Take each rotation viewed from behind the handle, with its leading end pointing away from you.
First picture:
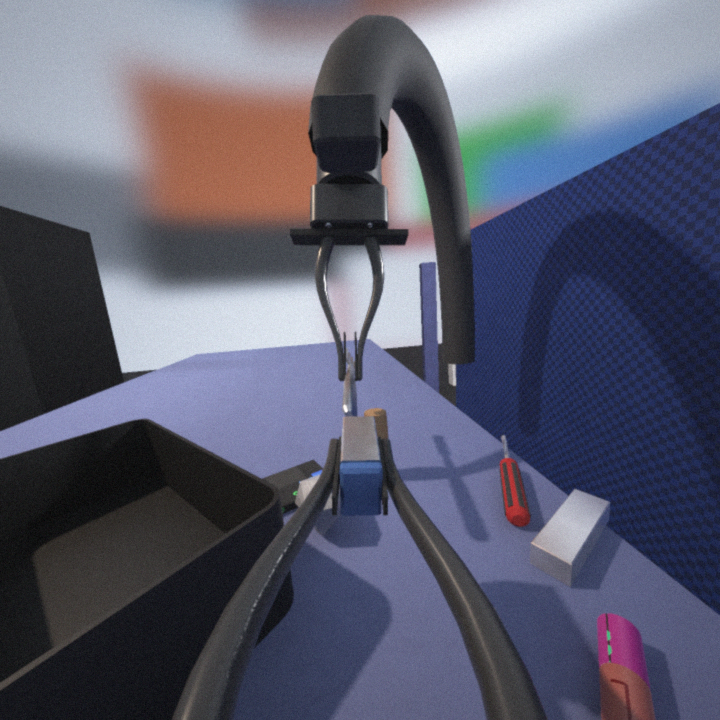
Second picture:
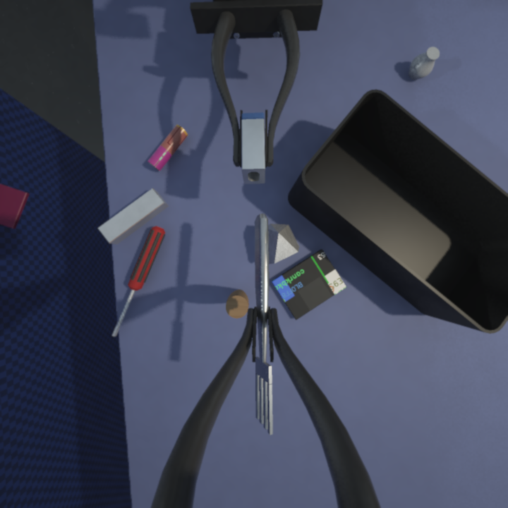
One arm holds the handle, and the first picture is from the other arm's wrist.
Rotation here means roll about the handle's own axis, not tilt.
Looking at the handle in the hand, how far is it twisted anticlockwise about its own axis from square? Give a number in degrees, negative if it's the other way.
-28

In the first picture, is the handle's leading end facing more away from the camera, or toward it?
Toward
